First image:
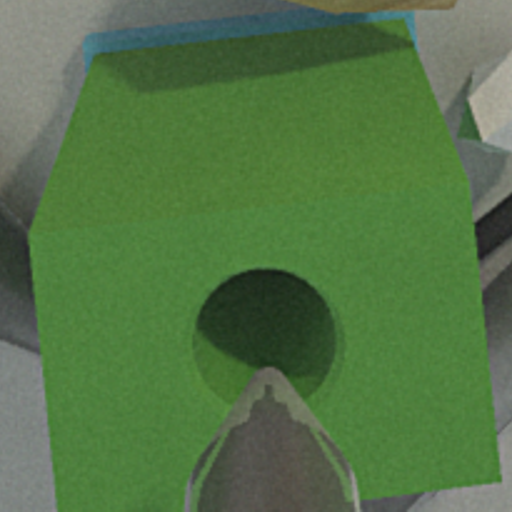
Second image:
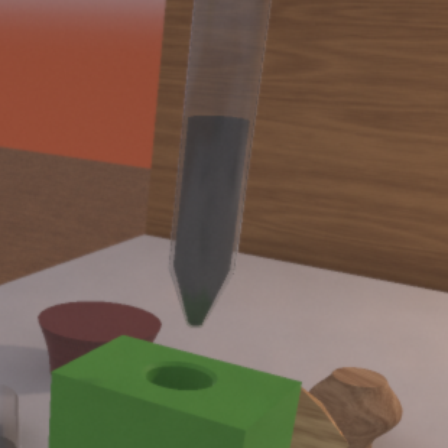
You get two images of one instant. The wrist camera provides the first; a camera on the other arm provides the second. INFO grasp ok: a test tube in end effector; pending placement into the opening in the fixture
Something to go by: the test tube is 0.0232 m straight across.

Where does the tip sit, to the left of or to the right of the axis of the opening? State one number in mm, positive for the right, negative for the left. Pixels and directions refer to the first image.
+0.4
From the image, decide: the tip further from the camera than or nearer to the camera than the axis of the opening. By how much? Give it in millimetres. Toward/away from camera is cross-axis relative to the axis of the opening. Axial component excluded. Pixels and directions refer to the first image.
nearer, 6.3 mm
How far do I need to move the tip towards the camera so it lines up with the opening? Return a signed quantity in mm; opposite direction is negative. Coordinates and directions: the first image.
-6.3
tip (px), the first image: [268, 386]
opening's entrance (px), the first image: [264, 346]
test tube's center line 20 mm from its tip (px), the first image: [271, 498]
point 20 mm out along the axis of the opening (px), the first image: [266, 439]
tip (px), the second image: [194, 325]
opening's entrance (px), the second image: [179, 375]
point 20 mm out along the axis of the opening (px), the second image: [185, 323]
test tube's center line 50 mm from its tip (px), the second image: [211, 184]
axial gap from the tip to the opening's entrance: 17.7 mm
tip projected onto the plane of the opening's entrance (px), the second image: [189, 370]
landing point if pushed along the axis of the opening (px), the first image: [266, 309]
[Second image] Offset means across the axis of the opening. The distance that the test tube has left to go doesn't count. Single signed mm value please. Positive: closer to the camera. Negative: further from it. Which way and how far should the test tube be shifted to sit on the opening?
5.3
